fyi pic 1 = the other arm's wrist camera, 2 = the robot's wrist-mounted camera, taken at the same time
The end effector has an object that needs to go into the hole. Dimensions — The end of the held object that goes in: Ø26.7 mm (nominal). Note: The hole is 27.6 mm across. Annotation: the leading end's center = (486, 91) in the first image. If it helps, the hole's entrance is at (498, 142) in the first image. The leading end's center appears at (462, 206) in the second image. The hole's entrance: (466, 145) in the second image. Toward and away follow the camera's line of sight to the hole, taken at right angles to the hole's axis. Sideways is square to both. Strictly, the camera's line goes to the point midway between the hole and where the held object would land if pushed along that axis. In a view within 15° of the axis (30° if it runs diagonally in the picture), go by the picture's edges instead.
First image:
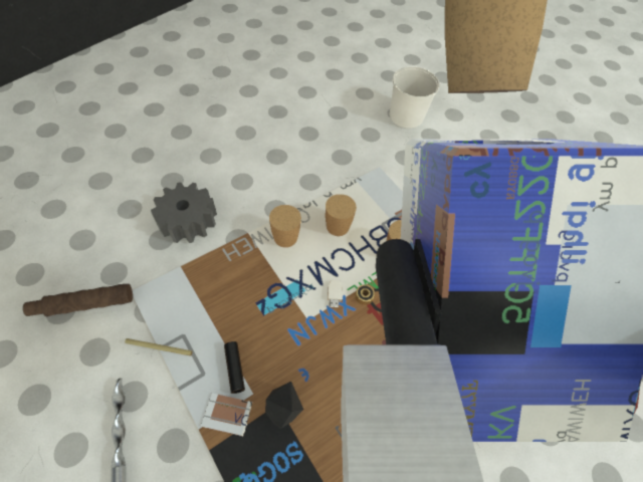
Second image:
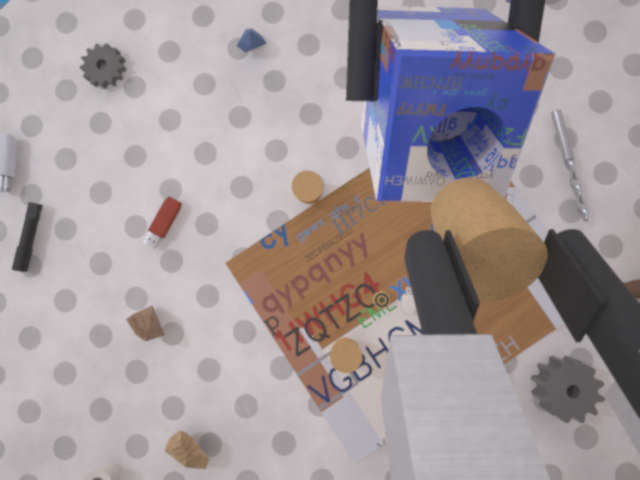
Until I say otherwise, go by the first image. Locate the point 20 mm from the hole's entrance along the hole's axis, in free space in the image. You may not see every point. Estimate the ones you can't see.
(506, 63)

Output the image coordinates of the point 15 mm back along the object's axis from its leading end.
(491, 37)

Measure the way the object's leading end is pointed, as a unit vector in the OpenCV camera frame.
[0.02, 0.95, 0.30]

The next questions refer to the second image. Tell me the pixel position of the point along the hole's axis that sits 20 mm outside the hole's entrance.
(483, 173)

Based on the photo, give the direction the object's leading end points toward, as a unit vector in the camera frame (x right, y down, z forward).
[-0.04, -0.61, 0.79]

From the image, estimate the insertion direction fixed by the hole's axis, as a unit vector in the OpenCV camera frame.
[-0.02, -0.63, 0.78]

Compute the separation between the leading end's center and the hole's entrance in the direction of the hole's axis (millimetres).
14.2

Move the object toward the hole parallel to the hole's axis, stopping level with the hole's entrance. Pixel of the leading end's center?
(452, 184)

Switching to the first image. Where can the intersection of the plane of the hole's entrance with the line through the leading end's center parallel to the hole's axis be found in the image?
(481, 140)

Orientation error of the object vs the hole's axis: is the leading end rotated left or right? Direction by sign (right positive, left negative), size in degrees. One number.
1

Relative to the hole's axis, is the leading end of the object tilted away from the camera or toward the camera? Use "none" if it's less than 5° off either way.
none

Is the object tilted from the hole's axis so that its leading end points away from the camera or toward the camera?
Away

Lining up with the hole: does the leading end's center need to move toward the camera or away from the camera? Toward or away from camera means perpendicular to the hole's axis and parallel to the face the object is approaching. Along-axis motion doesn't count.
Toward

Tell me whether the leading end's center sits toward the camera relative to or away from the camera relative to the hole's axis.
Away

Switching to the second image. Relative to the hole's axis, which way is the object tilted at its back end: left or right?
Right

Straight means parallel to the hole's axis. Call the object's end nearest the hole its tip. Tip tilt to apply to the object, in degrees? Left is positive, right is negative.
-2°
